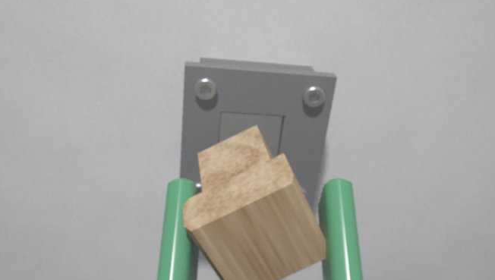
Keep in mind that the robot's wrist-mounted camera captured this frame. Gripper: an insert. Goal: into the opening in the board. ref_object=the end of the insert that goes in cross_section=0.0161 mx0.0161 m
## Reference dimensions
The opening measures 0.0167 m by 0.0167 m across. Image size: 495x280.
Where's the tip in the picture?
x=240, y=163
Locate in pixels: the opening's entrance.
x=250, y=143
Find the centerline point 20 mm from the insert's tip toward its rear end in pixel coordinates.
x=253, y=210
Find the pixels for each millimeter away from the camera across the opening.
3.3
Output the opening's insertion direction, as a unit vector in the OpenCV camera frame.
[-0.09, -0.42, 0.90]
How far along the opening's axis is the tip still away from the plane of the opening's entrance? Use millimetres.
8.3 mm
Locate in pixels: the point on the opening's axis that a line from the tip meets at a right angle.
x=252, y=158
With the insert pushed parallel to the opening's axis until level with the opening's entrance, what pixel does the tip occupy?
x=239, y=148
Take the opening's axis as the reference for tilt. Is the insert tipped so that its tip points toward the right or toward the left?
Its tip points toward the left.
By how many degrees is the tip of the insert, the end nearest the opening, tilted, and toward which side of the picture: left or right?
5° to the left
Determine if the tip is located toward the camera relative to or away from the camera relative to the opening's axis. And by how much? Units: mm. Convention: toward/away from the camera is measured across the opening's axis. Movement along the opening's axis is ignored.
1.2 mm away
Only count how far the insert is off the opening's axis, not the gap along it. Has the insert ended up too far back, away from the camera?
Yes
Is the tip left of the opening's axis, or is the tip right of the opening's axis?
left
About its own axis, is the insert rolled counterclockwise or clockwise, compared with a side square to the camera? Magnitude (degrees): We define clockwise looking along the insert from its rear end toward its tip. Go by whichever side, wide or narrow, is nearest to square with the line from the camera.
11 deg counterclockwise
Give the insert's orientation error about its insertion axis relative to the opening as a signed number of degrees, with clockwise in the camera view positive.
-30°
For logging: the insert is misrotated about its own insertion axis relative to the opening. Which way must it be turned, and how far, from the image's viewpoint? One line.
clockwise 30 degrees
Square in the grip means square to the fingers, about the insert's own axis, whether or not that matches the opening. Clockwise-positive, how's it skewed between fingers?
-24°
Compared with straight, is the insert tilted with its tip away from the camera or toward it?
It's tilted with its tip toward the camera.
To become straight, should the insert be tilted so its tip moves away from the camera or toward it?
It should be tilted so its tip moves away from the camera.
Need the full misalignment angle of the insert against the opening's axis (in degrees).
5
